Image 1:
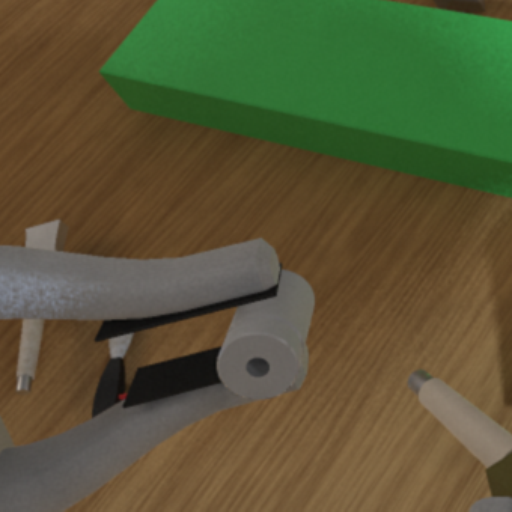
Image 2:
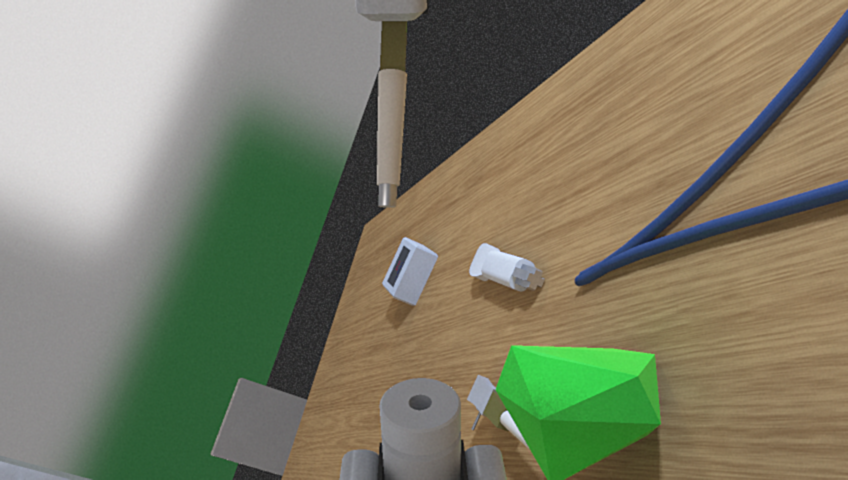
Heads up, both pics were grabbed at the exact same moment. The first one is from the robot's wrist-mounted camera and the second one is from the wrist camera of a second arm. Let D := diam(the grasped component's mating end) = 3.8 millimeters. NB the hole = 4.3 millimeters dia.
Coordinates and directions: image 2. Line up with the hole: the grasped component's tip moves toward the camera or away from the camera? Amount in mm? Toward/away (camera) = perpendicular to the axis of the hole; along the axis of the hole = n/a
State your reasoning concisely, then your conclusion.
Image 2: tip at (387, 206), hole at (420, 402)
Image 1: tip at (417, 379), hole at (257, 367)
Let g be the gap along the axis, d the offset away from image 2's camera, and s the offset to the right in image 2
s ≈ -4.7 mm
In image 2 it looks 39.8 mm out along the axis: 0.76 g + 0.64 d + 0.02 s = 39.8
In image 1 it looks -3.7 mm out along the axis: 0.55 g - 0.45 d + 0.7 s = -3.7
Solving: g = 25.5 mm, d = 32.1 mm
So: Toward, 32.1 mm
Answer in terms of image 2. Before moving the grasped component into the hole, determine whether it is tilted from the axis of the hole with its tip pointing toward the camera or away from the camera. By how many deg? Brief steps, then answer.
If it were straight, the grasped component would be seen about 67° from end-on
It's seen about 97° from end-on
Its tail end leans 97 - 67 = 30° away from the camera, so its tip points toward the camera
So: Toward, 30°
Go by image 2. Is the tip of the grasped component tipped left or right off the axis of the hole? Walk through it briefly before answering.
Tip at (387, 206)
30 mm back along its center line: (393, 65)
If it were straight, that would be at (379, 59)
The difference has a component of 12.5 px right
At about 5.0 px/mm, that's 12.5 / 5.0 = 2.5 mm
Its tail end leans asin(2.5 / 30) = 5° that way, so its tip points left
So: Left
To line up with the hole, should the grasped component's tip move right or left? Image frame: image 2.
Right
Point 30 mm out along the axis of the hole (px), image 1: (225, 471)
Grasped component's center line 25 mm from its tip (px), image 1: (502, 453)
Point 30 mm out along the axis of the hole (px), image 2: (415, 255)
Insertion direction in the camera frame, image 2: [0.02, 0.90, 0.44]
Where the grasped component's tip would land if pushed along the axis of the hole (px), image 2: (392, 309)
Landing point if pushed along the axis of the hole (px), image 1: (420, 303)
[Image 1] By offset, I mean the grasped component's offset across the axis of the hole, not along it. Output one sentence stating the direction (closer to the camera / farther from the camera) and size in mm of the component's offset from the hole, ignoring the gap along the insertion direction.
The component is 17.9 mm closer to the camera.
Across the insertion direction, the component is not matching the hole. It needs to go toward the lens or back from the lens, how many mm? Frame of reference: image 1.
Back from the lens, 17.9 mm.
